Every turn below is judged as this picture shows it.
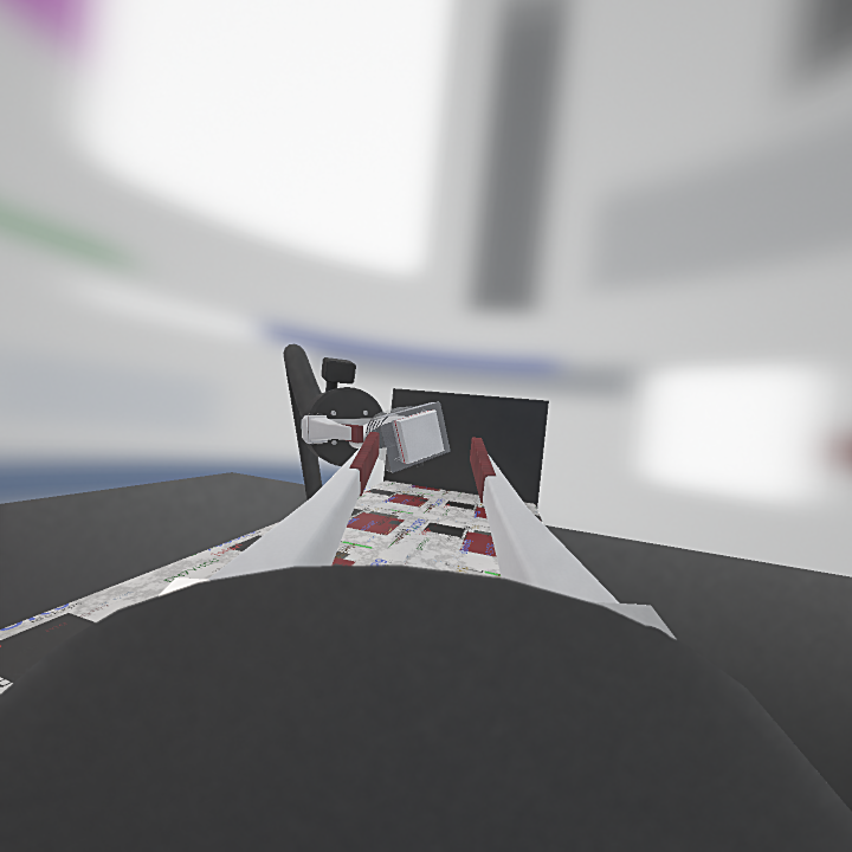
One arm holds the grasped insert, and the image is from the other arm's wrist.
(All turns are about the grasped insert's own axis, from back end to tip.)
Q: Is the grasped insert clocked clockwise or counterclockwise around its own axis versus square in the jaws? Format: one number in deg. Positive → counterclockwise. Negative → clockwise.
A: 13
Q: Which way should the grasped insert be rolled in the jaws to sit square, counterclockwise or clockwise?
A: clockwise
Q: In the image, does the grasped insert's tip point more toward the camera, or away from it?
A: toward
